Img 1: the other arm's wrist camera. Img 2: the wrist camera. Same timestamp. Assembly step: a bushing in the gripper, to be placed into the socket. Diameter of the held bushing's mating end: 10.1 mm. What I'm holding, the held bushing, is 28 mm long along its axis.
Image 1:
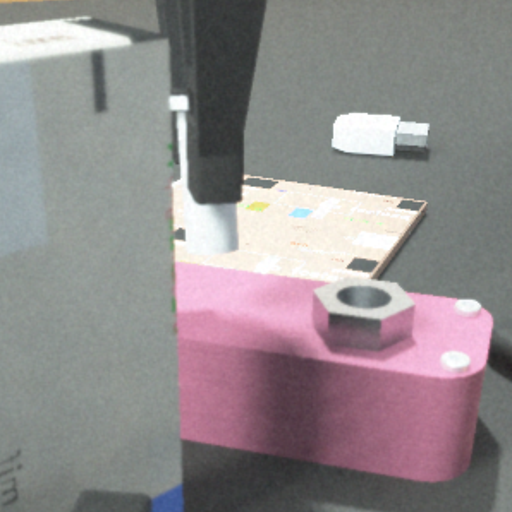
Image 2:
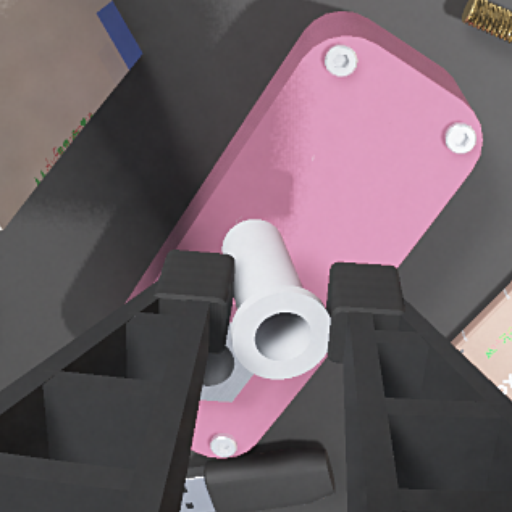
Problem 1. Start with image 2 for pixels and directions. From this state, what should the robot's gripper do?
Swing the bushing's back end 11 degrees left and 2 degrees away from the camera, pivoting on its tip. Move the bushing 4.7 mm left and 29.3 mm away from the camera. Then guide it straight in.
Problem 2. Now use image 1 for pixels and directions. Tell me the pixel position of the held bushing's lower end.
[213, 249]
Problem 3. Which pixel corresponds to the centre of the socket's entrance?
[363, 296]
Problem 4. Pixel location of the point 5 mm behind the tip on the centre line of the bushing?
[211, 223]
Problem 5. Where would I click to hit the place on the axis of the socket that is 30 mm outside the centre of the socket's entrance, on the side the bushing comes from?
[376, 145]
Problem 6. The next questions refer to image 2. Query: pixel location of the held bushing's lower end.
[253, 247]
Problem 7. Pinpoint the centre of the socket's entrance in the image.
[205, 362]
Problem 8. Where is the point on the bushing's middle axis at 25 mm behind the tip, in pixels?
[278, 324]
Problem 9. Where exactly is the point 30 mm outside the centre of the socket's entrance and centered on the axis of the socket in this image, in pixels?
[184, 464]
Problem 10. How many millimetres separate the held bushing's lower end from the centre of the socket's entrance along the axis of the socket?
8.6 mm
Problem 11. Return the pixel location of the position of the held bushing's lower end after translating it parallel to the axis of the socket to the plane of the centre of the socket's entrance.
[256, 226]
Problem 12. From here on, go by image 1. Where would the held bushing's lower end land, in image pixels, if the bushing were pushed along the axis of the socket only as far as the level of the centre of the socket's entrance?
[213, 290]
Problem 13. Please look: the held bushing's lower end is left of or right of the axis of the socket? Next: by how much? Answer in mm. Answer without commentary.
left, 29.7 mm
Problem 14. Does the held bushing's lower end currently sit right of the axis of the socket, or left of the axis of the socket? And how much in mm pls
left, 29.7 mm
